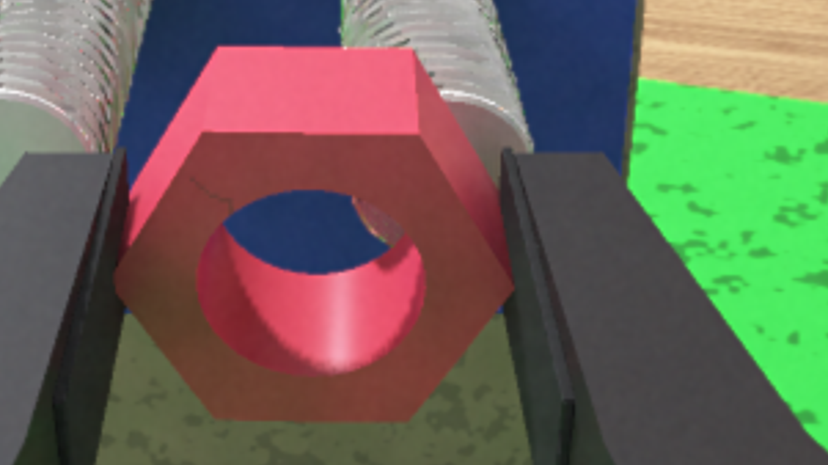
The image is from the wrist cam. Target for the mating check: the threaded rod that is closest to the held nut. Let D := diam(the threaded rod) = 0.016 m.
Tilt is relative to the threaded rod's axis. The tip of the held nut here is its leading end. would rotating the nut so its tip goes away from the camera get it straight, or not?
yes

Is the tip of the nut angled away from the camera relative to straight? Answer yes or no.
no

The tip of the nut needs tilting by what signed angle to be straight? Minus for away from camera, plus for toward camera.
-2°

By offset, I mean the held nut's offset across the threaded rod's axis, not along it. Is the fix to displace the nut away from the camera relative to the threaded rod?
Yes

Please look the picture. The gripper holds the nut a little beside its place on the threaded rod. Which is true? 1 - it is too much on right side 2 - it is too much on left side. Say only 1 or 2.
2

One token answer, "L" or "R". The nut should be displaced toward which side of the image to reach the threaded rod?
R

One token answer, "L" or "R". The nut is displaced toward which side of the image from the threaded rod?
L

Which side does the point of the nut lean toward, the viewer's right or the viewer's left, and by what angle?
The viewer's right, 2°
